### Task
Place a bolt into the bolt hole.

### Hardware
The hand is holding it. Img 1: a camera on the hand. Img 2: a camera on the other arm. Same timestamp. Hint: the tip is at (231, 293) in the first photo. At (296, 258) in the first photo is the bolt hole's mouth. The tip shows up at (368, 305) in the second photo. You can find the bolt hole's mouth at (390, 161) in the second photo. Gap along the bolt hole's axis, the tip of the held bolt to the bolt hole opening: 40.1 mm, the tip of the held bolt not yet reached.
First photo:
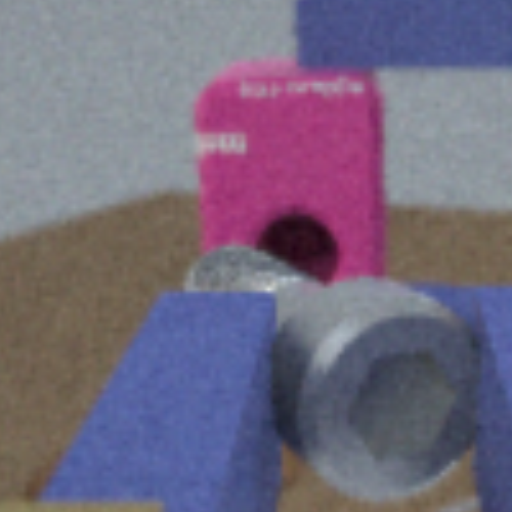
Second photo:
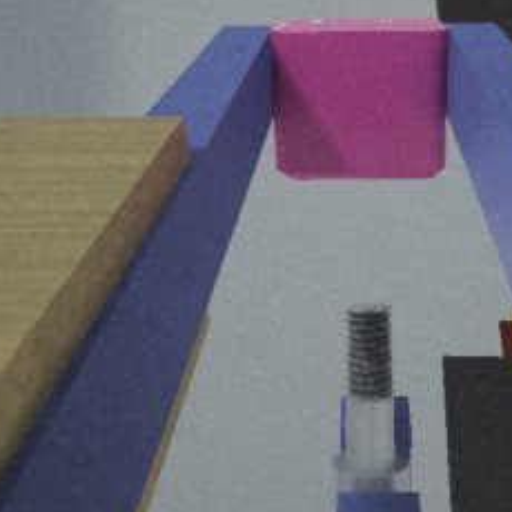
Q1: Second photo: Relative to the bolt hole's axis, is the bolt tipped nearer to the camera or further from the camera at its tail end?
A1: nearer
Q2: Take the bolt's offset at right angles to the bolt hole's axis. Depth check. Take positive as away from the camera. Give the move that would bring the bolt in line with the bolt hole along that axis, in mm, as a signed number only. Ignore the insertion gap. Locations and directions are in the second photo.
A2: -5.1
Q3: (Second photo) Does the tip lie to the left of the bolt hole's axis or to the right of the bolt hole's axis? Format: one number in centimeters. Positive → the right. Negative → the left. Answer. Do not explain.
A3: -0.53
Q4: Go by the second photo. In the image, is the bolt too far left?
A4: Yes
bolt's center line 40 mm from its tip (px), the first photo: (380, 390)
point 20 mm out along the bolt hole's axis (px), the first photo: (288, 292)
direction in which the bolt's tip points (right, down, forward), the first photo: [-0.42, -0.33, 0.85]
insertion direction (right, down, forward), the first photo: [0.01, -0.37, 0.93]
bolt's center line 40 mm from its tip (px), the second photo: (370, 483)
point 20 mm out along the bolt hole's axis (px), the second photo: (389, 242)
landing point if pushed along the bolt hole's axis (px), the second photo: (367, 154)
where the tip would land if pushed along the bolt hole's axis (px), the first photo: (258, 224)
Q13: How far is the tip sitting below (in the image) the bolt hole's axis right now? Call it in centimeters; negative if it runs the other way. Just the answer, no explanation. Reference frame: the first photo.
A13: -0.50
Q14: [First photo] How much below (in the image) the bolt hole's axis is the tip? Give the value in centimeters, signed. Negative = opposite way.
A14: -0.50
